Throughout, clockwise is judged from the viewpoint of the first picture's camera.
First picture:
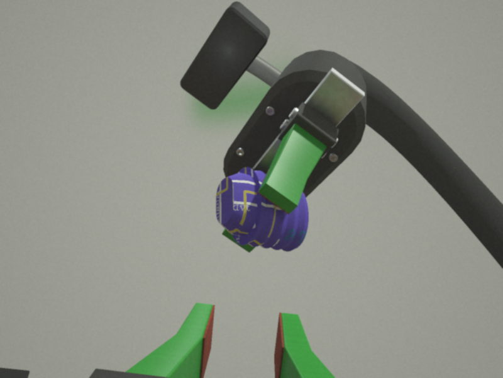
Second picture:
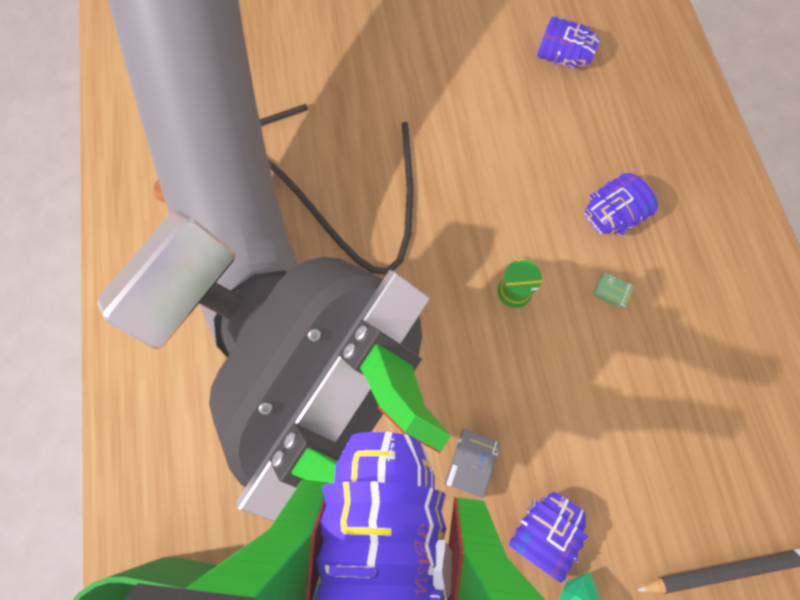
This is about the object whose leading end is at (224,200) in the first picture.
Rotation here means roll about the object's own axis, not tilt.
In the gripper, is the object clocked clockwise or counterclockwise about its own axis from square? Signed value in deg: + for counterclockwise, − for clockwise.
-17
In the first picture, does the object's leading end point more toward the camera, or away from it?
toward
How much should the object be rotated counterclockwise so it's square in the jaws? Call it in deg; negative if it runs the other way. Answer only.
17
